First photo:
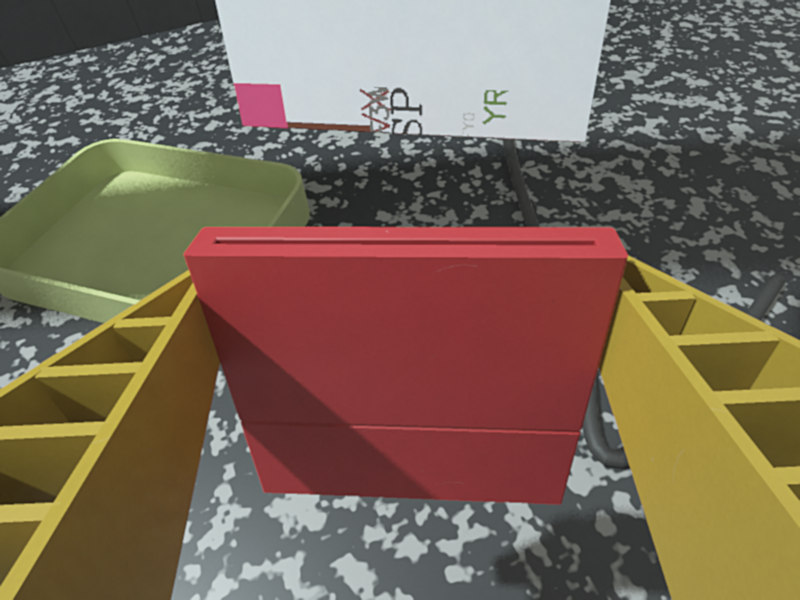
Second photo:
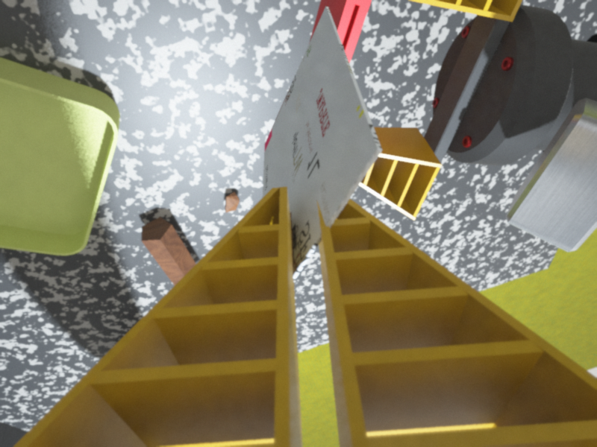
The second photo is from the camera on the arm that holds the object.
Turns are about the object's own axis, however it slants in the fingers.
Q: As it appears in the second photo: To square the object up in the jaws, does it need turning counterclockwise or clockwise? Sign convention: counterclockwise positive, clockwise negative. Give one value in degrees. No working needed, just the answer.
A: 28.1
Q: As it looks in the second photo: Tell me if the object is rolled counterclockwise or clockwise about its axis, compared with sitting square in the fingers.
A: clockwise
